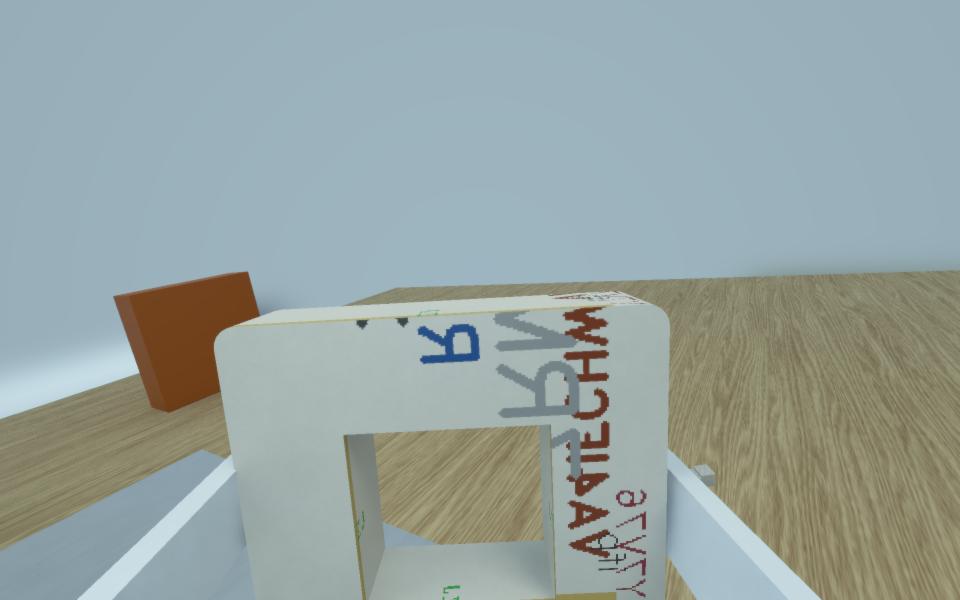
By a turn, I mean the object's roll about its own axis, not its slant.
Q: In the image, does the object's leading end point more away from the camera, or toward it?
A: Away
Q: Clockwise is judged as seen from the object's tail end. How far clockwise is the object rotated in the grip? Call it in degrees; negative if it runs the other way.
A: -4
